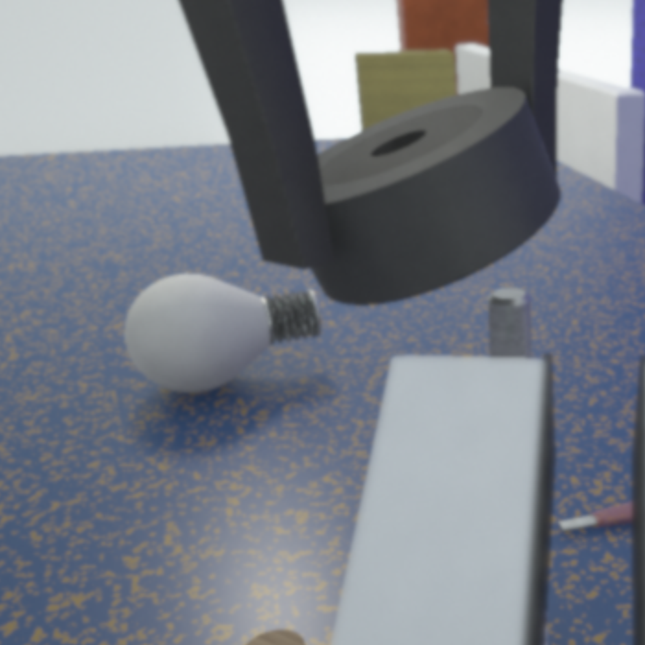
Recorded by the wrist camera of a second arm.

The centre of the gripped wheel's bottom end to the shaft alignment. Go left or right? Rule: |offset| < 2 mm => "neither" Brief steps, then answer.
Bottom at [443, 238], shaft at [509, 293]
Gap along the axis ≈ 9.9 mm
Pushed straight on, it lands at [445, 286]
Its miss has a component of 63.2 px left
Scale that way ≈ 5.2 px/mm
Offset = 63.2 / 5.2 = 12.2 mm
=> Right
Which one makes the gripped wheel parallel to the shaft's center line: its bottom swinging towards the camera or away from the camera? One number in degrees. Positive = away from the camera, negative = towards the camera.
-5
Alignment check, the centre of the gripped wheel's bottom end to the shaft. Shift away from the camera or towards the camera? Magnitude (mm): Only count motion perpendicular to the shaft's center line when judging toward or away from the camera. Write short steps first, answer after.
Bottom at [443, 238], shaft at [509, 293]
Gap along the axis ≈ 9.9 mm
Pushed straight on, it lands at [445, 286]
Its miss has a component of 8.3 px away from the camera
Scale that way ≈ 1.73 px/mm
Offset = 8.3 / 1.73 = 4.8 mm
=> Towards, 4.8 mm
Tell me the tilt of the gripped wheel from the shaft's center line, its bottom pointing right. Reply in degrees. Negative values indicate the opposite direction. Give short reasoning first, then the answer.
Bottom at [443, 238]
10 mm back along its center line: [421, 191]
If it were straight, that would be at [440, 186]
The difference has a component of 19.2 px left
At about 5.46 px/mm, that's 19.2 / 5.46 = 3.5 mm
Its tail end leans asin(3.5 / 10) = 20° that way, so its bottom points right
=> 20
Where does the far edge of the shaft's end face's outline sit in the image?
[508, 288]
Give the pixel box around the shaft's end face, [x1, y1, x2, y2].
[493, 288, 525, 298]
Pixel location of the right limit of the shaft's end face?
[525, 292]
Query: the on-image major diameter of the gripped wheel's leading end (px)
258 px
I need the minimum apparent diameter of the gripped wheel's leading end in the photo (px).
84 px
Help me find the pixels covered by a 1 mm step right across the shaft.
5.2
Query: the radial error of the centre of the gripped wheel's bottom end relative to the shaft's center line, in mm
13.1 mm
